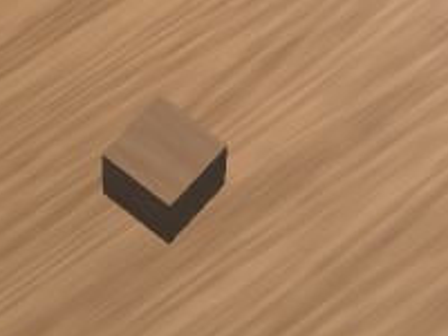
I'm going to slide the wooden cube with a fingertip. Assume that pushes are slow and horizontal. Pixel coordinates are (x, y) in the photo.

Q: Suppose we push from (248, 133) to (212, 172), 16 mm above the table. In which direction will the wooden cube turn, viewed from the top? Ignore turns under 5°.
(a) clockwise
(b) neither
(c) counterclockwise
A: a
